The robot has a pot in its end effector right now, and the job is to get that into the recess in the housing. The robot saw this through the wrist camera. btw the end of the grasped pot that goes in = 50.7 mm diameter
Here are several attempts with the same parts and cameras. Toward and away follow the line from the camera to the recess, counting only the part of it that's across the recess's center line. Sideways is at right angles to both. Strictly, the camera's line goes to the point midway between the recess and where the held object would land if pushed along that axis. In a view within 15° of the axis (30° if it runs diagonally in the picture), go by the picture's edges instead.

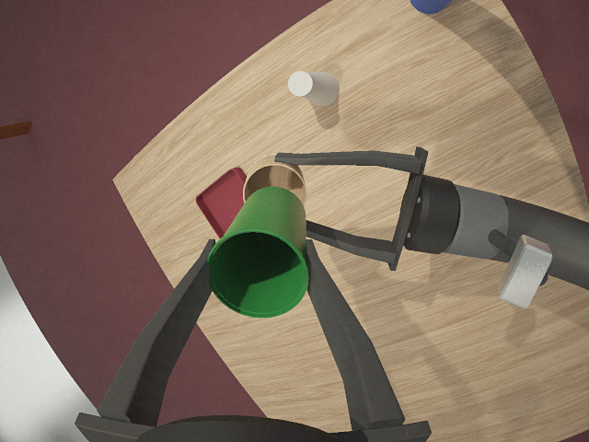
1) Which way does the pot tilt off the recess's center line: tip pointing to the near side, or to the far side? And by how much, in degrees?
far side, 1 degree
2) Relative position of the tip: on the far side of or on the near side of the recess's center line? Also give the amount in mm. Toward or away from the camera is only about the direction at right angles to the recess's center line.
far side, 9 mm
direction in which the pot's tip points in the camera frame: [0.05, -0.38, 0.92]

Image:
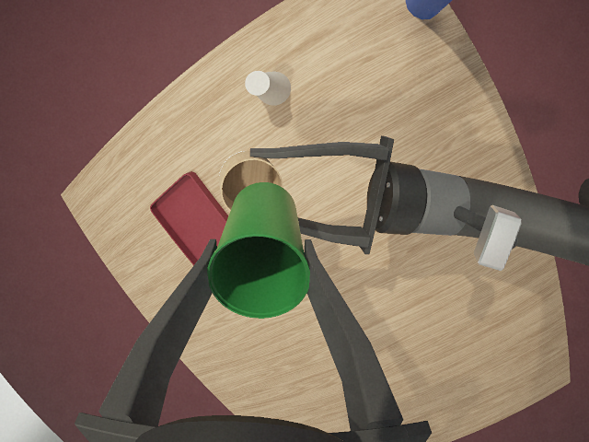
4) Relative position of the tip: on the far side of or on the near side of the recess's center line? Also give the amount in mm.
far side, 10 mm
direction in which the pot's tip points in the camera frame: [-0.04, -0.44, 0.90]

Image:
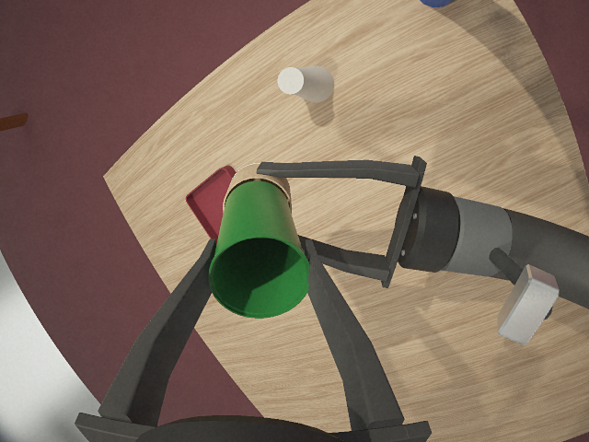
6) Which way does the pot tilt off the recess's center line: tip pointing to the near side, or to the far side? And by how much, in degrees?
0 degrees
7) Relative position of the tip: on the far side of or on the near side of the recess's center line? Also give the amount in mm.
0 mm
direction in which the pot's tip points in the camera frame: [-0.12, -0.46, 0.88]

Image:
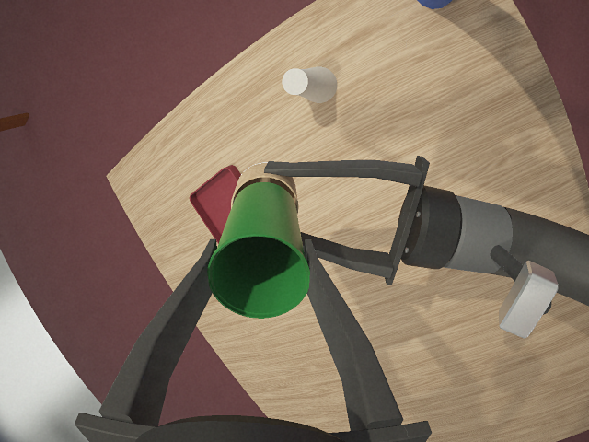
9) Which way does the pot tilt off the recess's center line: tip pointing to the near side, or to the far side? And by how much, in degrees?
0 degrees
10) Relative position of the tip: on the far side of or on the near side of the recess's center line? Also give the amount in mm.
0 mm
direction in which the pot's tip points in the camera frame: [-0.04, -0.44, 0.90]

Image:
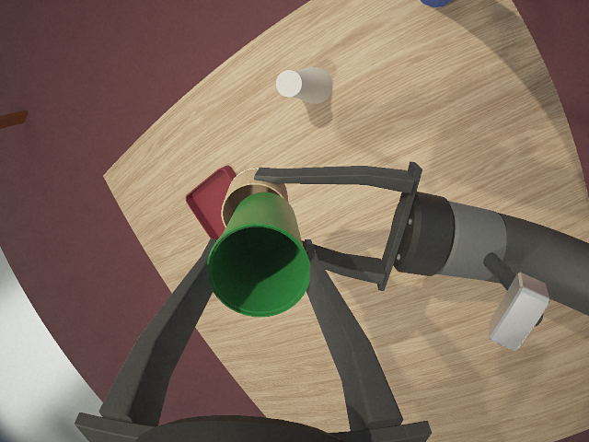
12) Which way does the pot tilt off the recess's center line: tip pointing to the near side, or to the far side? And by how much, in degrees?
far side, 9 degrees
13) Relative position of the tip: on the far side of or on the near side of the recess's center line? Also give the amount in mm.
far side, 3 mm
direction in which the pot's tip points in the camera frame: [-0.04, -0.31, 0.95]

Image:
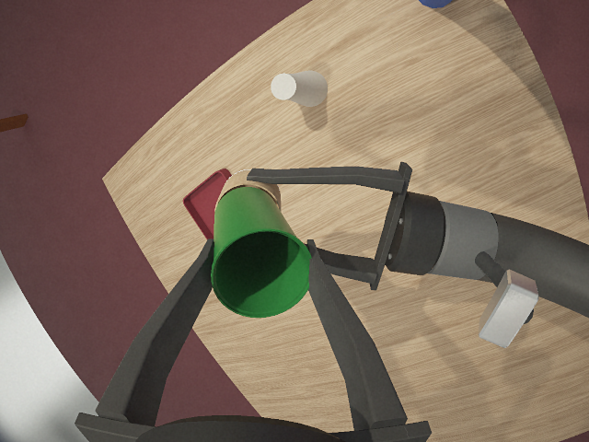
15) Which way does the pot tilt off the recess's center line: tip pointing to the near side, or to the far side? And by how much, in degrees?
far side, 6 degrees
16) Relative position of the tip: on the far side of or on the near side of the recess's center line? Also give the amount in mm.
near side, 3 mm
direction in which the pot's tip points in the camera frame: [-0.23, -0.38, 0.90]

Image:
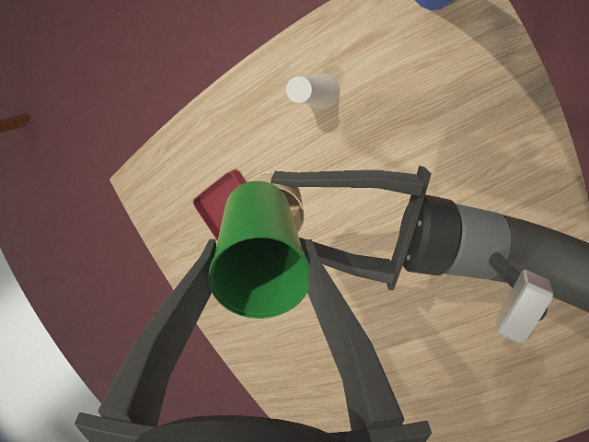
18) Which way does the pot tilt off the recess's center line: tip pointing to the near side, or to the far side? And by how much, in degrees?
near side, 1 degree
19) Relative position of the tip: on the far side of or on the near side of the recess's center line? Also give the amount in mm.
near side, 11 mm
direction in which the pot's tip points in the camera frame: [-0.11, -0.46, 0.88]

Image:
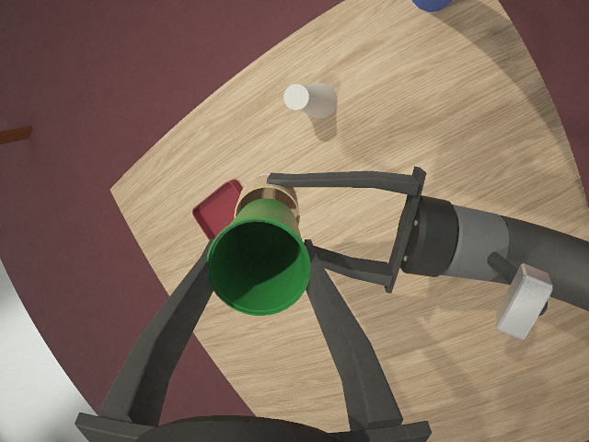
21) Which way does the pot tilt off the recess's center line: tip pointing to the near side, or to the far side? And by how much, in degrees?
far side, 10 degrees
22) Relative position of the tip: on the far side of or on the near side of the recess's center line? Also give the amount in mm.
far side, 4 mm
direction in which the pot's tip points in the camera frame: [-0.03, -0.23, 0.97]
